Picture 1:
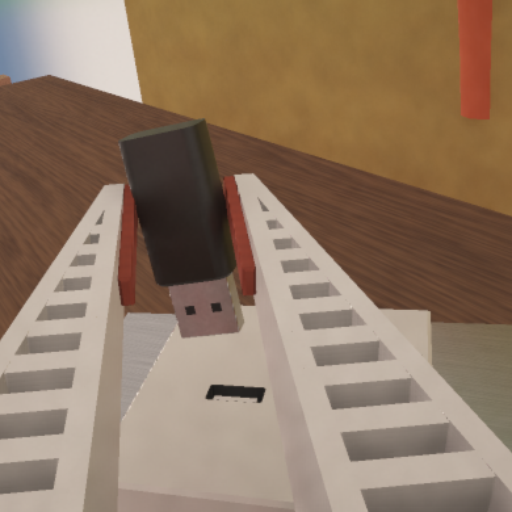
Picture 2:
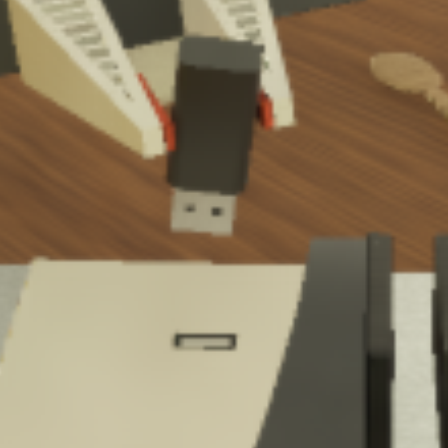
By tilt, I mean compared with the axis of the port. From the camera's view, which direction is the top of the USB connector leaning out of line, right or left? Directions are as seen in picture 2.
Right
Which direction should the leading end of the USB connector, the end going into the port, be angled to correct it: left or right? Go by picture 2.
right
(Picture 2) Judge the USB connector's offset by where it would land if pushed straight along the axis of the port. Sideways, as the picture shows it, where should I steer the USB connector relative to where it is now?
Further left
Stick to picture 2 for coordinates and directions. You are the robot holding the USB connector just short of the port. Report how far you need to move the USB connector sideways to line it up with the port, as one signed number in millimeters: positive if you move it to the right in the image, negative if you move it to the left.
-0.6 mm
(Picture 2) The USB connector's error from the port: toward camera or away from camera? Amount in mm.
Away from camera, 8.7 mm.
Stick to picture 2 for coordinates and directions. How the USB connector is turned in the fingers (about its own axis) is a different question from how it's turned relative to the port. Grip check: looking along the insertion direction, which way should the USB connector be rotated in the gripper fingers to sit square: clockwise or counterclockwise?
Counterclockwise
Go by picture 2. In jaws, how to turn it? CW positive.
-19°
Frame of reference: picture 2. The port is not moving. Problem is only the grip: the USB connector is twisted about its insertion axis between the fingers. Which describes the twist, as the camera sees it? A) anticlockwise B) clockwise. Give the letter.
B
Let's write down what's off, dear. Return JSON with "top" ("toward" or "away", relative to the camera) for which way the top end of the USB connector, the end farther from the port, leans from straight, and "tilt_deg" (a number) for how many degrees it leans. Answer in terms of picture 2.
{"top": "toward", "tilt_deg": 8}
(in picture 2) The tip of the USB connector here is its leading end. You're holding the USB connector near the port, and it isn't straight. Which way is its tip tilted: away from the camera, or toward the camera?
away
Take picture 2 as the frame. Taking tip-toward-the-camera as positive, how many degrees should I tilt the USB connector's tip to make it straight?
8 degrees
